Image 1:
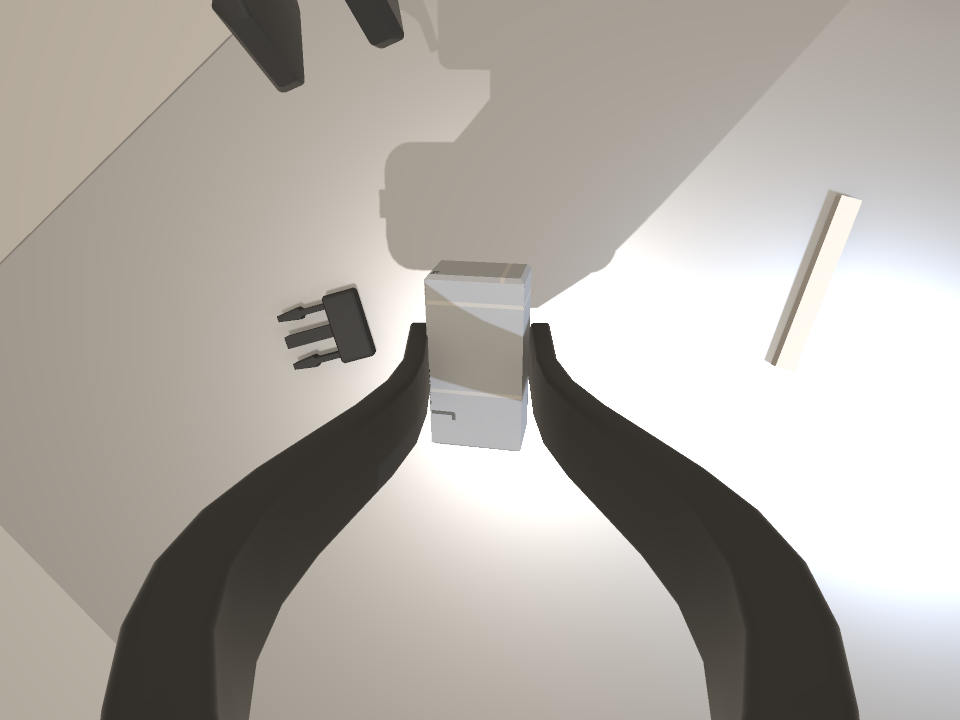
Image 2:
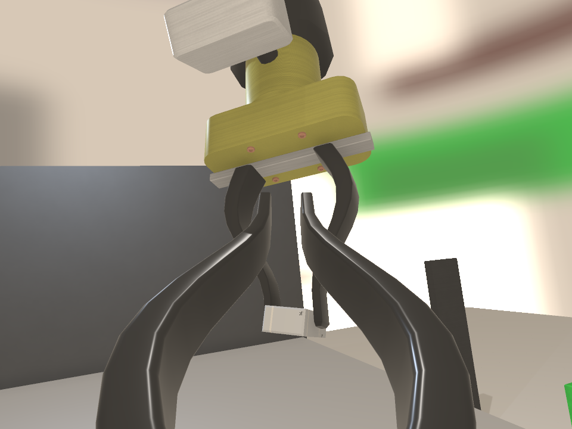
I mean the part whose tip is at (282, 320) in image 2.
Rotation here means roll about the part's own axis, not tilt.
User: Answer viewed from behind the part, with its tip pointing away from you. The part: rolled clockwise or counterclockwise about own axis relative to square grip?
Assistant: Counterclockwise
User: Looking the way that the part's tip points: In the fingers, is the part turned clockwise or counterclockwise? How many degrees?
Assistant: Counterclockwise, 11.1 degrees
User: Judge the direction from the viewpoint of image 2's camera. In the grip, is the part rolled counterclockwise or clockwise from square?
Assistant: Clockwise
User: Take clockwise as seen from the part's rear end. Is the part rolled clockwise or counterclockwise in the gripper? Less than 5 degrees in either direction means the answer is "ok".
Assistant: Counterclockwise
